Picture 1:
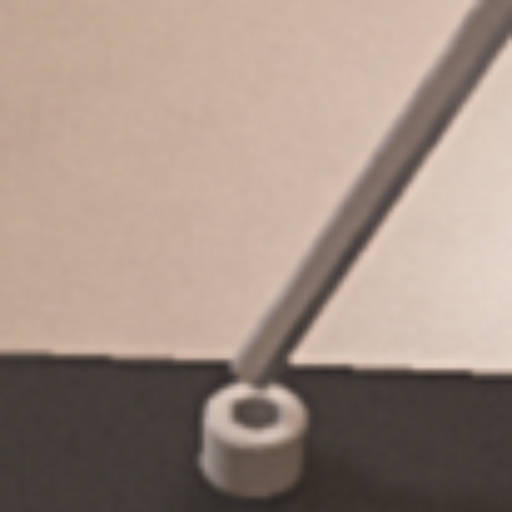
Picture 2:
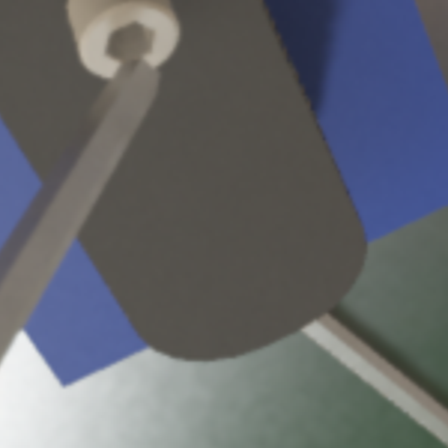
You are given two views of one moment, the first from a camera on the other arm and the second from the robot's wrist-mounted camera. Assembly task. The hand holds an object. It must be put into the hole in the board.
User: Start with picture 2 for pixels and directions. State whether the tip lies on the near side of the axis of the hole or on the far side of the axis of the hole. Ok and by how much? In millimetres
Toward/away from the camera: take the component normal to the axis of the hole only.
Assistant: 1.1 mm to the far side
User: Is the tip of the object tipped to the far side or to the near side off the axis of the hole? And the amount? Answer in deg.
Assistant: 28.6° to the far side
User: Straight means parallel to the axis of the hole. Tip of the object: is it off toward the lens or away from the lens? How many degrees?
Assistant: Away from the lens, 28.6°
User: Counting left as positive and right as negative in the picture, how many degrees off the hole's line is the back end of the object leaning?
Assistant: 19.4°
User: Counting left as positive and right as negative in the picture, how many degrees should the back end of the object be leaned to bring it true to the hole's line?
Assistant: -19.4°
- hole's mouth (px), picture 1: (256, 412)
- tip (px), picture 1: (247, 379)
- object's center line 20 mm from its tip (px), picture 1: (382, 181)
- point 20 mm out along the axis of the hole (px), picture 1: (274, 218)
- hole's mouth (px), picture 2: (130, 43)
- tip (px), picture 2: (138, 78)
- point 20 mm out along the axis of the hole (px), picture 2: (186, 215)
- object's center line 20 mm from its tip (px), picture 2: (77, 179)
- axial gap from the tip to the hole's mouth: 3.2 mm
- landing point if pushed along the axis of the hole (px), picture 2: (130, 52)
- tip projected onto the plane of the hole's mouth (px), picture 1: (244, 408)
